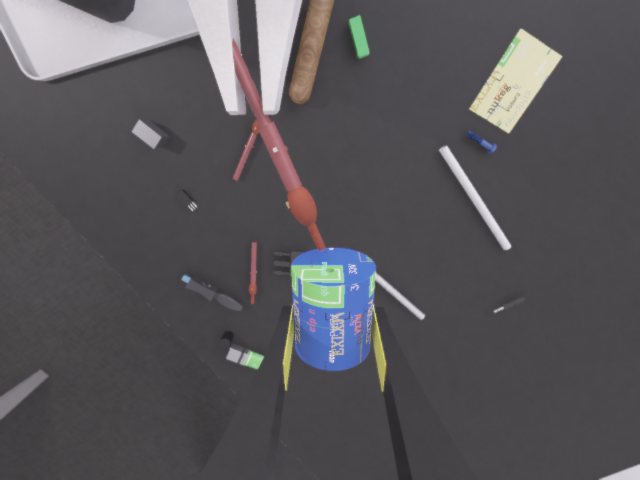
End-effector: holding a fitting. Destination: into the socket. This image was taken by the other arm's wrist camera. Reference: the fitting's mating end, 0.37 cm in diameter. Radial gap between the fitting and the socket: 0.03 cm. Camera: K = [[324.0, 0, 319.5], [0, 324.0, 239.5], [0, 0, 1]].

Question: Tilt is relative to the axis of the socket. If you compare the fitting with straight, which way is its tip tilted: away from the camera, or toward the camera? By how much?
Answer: Away from the camera, 2 degrees
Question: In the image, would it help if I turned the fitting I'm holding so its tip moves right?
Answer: No
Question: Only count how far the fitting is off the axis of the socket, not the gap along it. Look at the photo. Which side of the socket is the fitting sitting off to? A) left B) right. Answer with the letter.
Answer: A
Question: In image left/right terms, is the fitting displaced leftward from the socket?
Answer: Yes
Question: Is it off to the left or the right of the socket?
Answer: left
